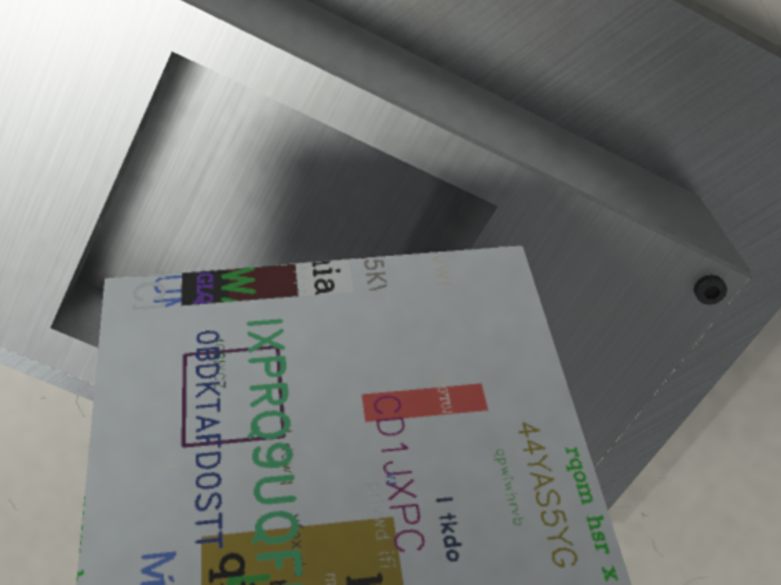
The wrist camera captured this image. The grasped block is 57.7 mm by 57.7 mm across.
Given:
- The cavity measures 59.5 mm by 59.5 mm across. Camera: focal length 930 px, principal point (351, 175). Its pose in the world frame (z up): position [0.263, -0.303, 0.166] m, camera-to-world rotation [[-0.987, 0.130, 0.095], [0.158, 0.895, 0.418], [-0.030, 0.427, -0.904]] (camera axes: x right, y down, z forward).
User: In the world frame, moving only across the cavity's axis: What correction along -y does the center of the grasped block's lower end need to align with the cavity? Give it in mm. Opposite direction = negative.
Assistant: +9.2

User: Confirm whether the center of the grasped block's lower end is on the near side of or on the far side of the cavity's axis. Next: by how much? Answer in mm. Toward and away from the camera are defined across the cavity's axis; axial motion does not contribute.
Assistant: far side, 5.8 mm

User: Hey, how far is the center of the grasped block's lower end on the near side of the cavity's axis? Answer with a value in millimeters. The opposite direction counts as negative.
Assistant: -5.8

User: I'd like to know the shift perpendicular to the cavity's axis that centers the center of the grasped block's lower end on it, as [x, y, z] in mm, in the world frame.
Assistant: [9.4, -9.2, 0.0]

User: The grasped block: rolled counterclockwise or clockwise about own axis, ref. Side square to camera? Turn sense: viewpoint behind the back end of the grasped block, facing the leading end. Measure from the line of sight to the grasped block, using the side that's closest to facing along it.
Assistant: clockwise

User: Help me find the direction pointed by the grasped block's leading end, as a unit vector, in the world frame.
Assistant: [0.09, -0.35, -0.93]

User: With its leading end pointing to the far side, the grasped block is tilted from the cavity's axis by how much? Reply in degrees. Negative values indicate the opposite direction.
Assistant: -18

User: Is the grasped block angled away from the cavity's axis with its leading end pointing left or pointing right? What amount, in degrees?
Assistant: left, 11°

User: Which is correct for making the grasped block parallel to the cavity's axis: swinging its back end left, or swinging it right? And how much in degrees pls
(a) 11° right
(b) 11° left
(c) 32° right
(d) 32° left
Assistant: b

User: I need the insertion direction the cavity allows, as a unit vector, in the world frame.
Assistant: [0.00, 0.00, -1.00]

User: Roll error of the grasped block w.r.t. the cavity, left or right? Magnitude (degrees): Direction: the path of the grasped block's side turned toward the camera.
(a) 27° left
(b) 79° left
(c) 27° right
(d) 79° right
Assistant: a
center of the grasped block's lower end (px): (319, 375)
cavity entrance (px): (264, 269)
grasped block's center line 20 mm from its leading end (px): (332, 493)
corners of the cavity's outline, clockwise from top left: (171, 50), (498, 206), (340, 448), (49, 328)
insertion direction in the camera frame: [0.03, -0.43, 0.90]
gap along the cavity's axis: 19.7 mm
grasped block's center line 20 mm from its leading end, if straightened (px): (311, 464)
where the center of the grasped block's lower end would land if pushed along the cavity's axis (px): (326, 307)
